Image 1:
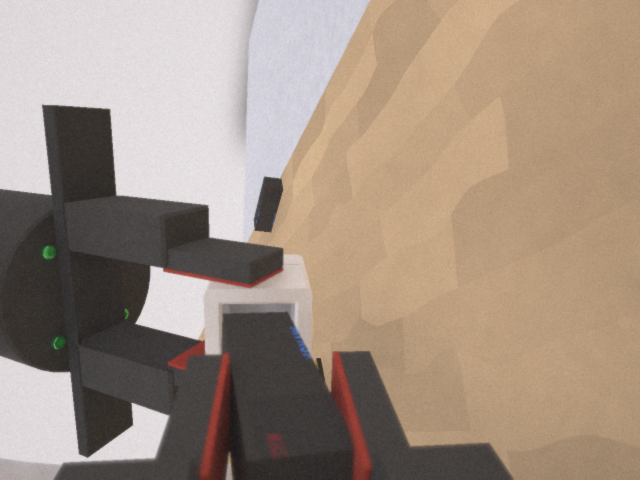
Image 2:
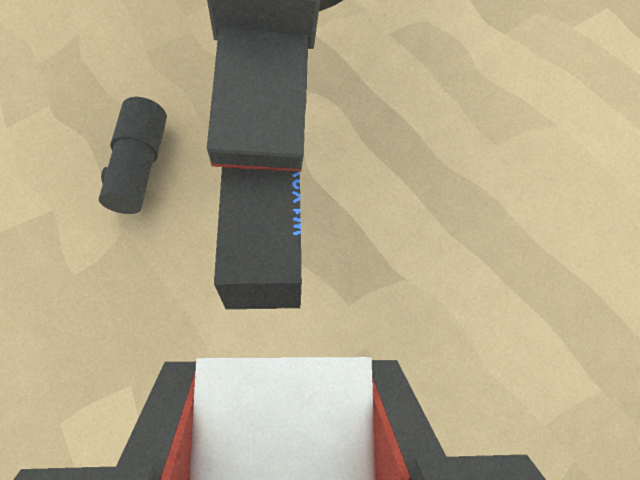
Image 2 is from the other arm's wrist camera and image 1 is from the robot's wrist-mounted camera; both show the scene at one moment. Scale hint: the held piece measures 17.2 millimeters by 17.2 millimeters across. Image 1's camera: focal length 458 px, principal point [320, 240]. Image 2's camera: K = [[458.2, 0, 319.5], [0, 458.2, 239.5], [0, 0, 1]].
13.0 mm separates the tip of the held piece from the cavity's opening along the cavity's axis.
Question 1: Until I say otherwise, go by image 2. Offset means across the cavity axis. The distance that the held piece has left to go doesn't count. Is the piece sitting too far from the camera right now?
No

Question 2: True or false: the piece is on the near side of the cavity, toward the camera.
True

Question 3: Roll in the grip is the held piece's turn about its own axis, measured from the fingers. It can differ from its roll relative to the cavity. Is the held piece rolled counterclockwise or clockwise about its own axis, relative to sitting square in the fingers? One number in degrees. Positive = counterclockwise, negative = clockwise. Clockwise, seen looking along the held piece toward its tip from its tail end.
-2.6

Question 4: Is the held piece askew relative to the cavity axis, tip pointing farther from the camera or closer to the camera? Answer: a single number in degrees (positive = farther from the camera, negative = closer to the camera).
-9.0

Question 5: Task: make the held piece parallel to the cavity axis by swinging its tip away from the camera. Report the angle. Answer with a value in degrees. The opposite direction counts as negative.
9.0

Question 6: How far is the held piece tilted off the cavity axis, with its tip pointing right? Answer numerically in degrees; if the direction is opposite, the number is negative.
0.4

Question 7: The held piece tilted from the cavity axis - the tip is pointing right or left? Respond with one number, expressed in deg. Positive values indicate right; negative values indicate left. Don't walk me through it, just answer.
0.4

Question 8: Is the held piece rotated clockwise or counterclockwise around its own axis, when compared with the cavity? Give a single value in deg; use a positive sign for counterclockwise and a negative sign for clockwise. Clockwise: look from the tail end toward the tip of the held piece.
-2.7

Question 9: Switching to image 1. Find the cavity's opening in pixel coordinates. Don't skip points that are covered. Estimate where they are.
[258, 338]

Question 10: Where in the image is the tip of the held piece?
[254, 342]

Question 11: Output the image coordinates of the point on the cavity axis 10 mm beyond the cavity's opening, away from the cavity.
[257, 354]

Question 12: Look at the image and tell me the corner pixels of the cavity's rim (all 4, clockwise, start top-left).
[221, 305], [295, 304], [293, 370], [223, 372]

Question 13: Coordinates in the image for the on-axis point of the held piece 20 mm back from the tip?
[265, 380]

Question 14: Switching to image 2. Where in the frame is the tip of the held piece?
[260, 297]

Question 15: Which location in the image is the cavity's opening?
[283, 360]

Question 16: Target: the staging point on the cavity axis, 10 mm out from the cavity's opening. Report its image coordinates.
[284, 312]

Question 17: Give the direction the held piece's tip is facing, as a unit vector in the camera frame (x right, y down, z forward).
[0.03, 0.91, -0.42]

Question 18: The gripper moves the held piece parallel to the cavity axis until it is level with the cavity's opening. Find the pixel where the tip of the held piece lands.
[259, 360]

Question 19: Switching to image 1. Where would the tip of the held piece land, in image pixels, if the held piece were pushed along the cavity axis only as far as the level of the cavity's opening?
[255, 323]

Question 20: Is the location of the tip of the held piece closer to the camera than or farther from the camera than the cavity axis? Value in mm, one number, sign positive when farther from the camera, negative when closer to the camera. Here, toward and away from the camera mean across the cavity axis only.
-5.0

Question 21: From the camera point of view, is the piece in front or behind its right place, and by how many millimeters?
In front, 5.0 mm
